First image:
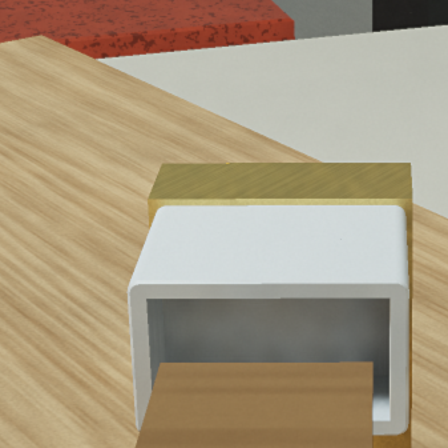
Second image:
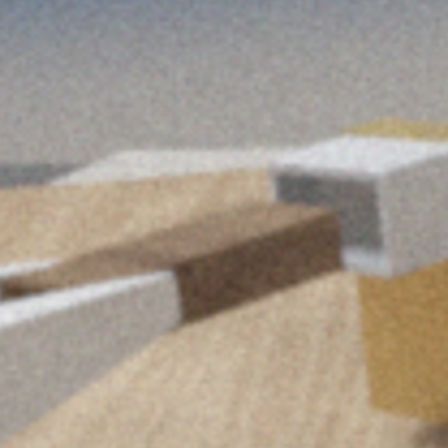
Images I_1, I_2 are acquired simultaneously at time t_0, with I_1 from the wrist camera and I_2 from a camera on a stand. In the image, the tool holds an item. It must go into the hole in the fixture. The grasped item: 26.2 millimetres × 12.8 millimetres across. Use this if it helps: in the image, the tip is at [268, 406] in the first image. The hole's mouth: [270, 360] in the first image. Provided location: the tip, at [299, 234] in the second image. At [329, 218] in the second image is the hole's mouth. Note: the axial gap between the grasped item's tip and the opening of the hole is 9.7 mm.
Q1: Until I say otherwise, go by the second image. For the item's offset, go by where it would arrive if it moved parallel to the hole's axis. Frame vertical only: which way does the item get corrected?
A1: Toward the top
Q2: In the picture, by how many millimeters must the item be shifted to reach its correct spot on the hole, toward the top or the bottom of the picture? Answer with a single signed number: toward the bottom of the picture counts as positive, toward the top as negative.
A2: -1.1 mm
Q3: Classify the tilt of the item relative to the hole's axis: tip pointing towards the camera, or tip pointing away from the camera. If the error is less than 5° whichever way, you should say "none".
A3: none
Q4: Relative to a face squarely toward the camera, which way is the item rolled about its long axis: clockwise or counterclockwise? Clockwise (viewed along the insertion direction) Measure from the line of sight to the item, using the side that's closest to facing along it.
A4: Clockwise
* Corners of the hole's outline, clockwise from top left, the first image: [146, 298], [389, 297], [389, 420], [153, 421]
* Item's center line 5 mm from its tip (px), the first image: [265, 428]
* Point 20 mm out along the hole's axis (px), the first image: [257, 445]
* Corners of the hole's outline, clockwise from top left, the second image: [273, 171], [376, 182], [385, 266], [284, 253]
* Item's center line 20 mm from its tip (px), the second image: [231, 257]
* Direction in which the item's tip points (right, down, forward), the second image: [0.66, -0.39, 0.64]
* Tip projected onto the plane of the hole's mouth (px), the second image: [331, 223]
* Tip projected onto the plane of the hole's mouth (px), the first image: [273, 367]
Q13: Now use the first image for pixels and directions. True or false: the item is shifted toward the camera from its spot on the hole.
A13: False
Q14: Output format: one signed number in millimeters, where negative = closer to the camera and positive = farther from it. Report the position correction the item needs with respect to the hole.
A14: -0.9
